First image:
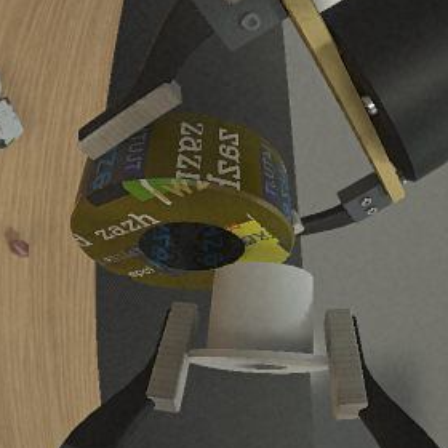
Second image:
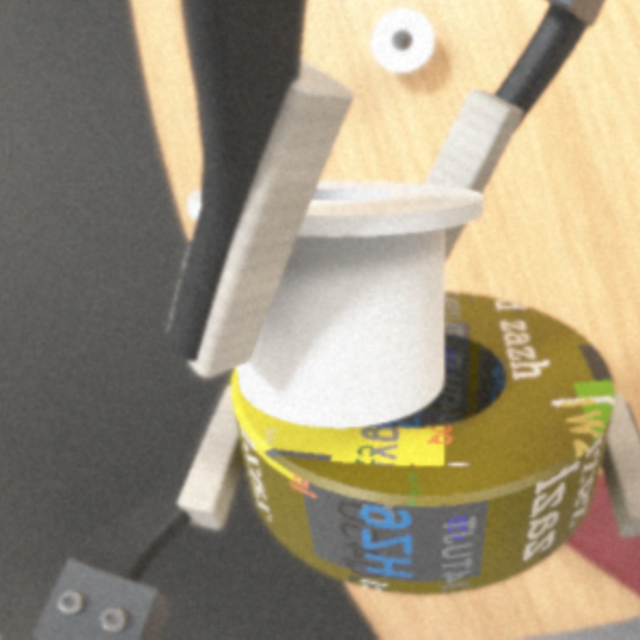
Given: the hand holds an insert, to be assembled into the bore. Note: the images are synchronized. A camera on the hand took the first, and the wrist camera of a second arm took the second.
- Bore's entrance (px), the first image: (191,249)
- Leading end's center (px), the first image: (263,279)
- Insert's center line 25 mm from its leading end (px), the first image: (259,363)
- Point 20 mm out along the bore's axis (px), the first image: (190,310)
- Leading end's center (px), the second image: (341,376)
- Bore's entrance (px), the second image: (414,372)
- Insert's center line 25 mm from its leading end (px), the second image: (336,200)
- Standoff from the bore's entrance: 11.3 mm
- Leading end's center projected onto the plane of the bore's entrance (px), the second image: (346,436)
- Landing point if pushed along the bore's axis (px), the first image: (260,245)

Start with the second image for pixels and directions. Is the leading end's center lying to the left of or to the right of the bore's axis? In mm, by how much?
Left, 11.4 mm

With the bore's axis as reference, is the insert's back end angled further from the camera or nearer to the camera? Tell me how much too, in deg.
Further, 8°

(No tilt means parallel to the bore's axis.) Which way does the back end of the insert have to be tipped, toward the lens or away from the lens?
Toward the lens

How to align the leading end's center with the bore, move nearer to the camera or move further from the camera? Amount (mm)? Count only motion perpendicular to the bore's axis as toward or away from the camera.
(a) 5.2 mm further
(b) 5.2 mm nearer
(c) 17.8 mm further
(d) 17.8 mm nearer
c

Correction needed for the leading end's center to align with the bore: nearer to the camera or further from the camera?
Further

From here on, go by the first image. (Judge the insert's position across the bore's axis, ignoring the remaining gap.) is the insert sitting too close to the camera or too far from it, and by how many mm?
too close to the camera, 2.2 mm

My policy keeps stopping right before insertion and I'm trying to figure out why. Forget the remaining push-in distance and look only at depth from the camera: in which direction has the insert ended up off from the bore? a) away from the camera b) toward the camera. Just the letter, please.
b

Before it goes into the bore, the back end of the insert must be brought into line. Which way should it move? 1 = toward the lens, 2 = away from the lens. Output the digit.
1

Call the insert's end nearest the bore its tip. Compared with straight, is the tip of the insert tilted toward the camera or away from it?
The tip is tilted 5° toward the camera.

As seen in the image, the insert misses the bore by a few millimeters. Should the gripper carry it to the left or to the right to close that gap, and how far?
To the left, 21.1 mm

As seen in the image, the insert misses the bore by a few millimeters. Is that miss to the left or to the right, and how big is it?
To the right, 21.1 mm
